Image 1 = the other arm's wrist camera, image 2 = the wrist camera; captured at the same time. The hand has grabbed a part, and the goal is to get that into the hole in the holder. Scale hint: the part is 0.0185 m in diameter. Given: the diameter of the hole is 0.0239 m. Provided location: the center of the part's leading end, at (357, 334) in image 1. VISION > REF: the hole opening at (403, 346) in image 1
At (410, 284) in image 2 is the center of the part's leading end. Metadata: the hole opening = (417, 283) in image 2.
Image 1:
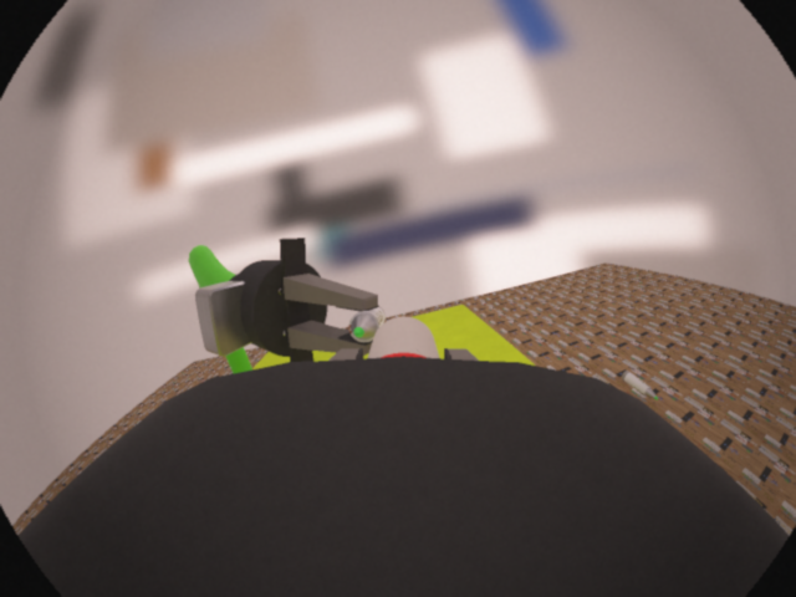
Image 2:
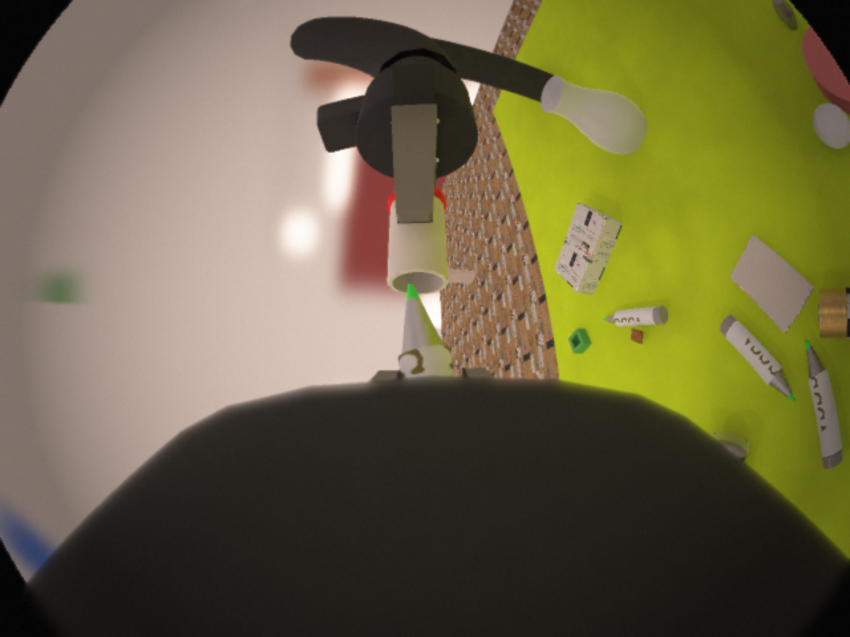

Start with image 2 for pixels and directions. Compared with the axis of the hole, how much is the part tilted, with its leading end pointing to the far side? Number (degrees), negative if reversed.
1.2
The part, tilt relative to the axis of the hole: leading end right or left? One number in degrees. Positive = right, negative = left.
-9.6
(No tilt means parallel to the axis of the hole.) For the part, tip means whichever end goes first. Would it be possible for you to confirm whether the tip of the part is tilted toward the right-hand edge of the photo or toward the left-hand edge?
It is tilted toward the left-hand edge.
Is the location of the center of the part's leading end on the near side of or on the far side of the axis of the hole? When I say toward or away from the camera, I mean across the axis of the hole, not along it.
near side
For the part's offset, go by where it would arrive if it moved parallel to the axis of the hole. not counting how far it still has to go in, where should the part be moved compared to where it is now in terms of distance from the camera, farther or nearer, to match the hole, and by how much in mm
farther, 23 mm
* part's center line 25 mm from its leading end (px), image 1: (363, 327)
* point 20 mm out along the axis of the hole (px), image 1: (403, 332)
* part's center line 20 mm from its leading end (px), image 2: (420, 334)
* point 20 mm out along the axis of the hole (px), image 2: (418, 324)
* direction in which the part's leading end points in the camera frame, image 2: [-0.20, -0.93, 0.31]
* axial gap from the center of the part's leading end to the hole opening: 11 mm
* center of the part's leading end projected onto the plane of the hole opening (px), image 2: (410, 259)
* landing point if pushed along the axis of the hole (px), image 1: (353, 342)
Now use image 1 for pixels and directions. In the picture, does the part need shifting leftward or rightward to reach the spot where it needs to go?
It needs shifting rightward.
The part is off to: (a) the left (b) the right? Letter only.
a
